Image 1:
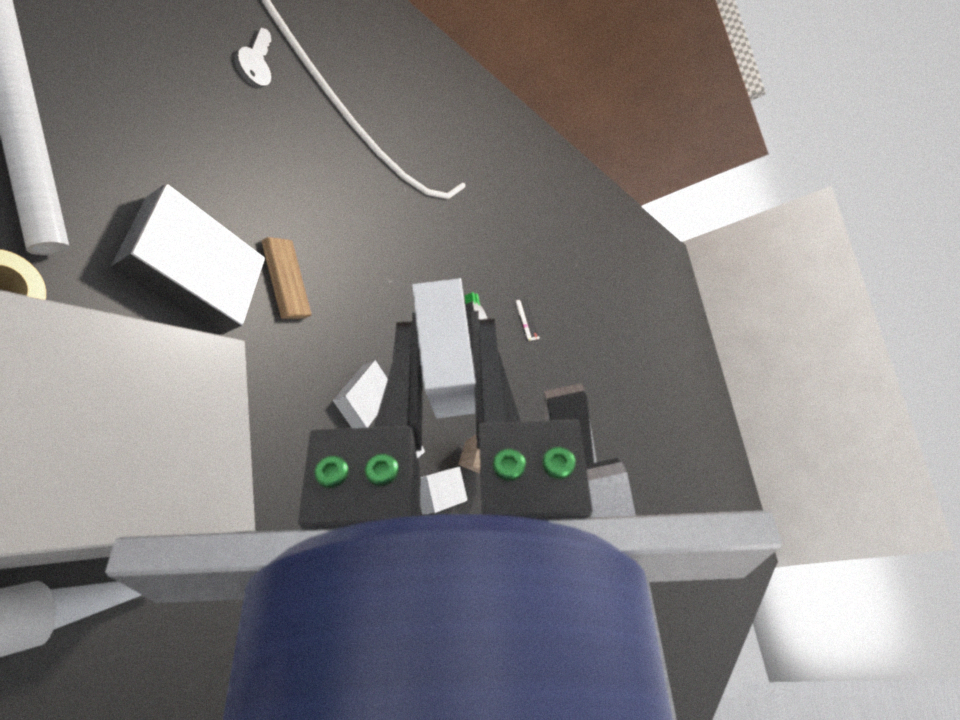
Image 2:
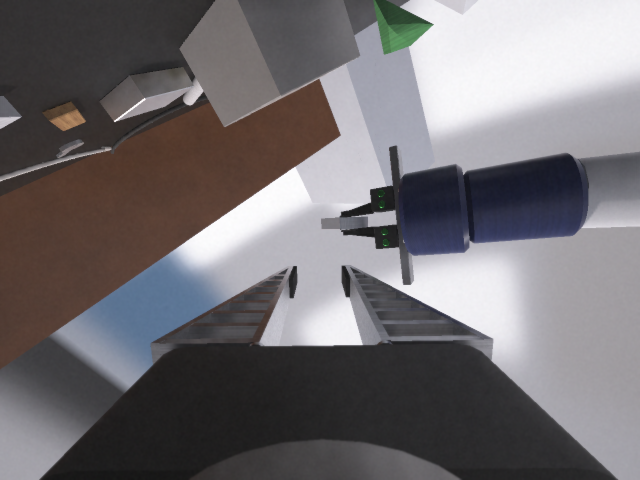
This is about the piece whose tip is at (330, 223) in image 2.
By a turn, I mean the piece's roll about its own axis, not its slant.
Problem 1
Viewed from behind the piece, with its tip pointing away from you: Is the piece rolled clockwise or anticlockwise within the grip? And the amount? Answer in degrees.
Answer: 5 deg anticlockwise
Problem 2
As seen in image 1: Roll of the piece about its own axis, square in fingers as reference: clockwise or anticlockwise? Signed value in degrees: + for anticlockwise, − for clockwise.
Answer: 5
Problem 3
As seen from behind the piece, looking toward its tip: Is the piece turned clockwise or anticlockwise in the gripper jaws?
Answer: Anticlockwise
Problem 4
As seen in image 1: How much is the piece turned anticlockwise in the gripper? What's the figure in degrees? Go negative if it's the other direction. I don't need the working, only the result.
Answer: 5
